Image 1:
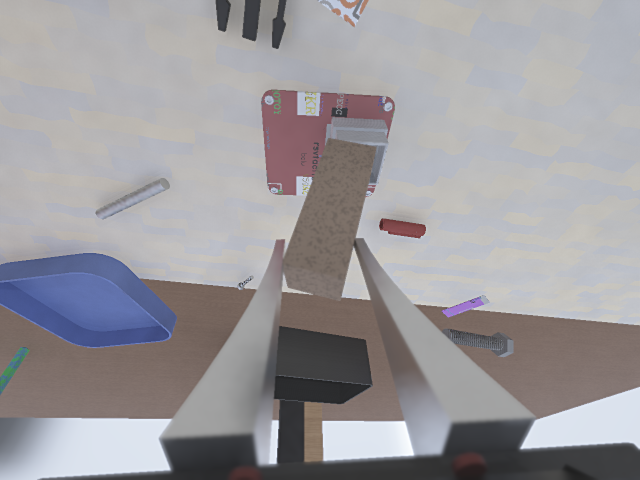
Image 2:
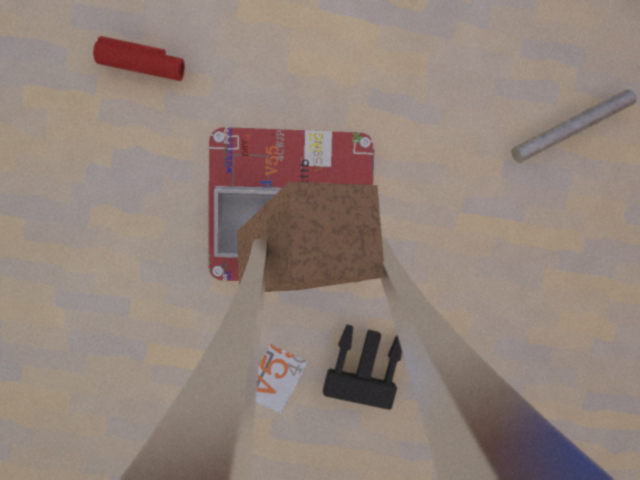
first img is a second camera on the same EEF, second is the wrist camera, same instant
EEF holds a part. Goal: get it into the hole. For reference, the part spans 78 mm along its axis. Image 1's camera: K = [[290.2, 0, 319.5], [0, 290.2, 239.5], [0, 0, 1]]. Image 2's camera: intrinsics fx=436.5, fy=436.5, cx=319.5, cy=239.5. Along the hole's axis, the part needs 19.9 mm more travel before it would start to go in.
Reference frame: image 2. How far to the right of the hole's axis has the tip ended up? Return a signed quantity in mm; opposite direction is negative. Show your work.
Tip at (268,261), hole at (248,223)
Gap along the axis ≈ 19.9 mm
Pushed straight in, it lands at (270,255)
Its miss has a component of 21.2 px to the right
Scale that way ≈ 2.11 px/mm
Offset = 21.2 / 2.11 = 10.0 mm
So: 10.0
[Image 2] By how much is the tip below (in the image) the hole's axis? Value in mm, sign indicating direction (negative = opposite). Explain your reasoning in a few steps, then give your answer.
Tip at (268,261), hole at (248,223)
Gap along the axis ≈ 19.9 mm
Pushed straight in, it lands at (270,255)
Its miss has a component of 32.2 px toward the bottom of the picture
Scale that way ≈ 2.09 px/mm
Offset = 32.2 / 2.09 = 15.4 mm
So: 15.4
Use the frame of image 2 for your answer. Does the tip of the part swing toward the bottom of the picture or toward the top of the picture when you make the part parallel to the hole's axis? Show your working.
Tip at (268,261)
50 mm back along its center line: (305,245)
If it were straight, that would be at (261,281)
The difference has a component of 34.9 px toward the top of the picture
At about 3.06 px/mm, that's 34.9 / 3.06 = 11.4 mm
Its back end leans asin(11.4 / 50) = 13° that way, so its tip points toward the bottom of the picture
So: up
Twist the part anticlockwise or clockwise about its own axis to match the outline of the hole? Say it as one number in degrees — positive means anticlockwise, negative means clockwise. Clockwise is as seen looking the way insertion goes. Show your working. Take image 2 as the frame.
Across its tip, its midline runs from (266,232) to (269,290)
Matched to the hole, that would run from (267,232) to (268,290)
So it's rolled about 2° anticlockwise
So: -2
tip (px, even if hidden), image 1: (350,160)
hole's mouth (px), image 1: (359,164)
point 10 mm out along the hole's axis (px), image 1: (361,173)
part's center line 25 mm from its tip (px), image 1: (340,193)
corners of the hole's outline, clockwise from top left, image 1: (340,143), (385,145), (376,183), (335,182)
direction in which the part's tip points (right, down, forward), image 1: [0.26, -0.83, 0.49]
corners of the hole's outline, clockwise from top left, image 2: (218,192), (279,194), (278,254), (217,253)
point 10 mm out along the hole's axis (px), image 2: (246,224)
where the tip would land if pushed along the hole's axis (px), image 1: (346,142)
